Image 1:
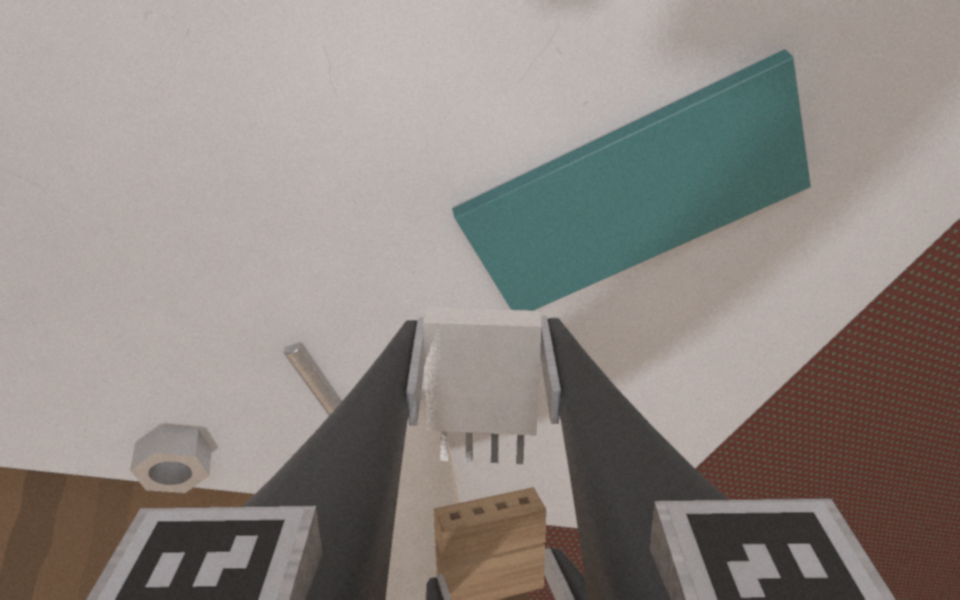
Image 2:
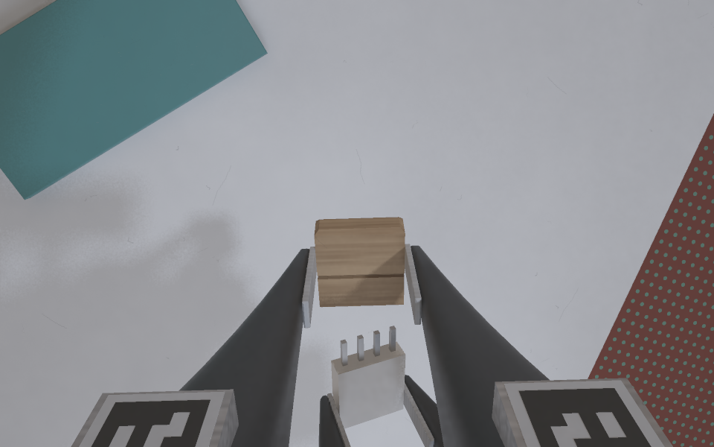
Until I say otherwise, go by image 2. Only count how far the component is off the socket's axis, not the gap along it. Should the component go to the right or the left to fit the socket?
It should go to the left.
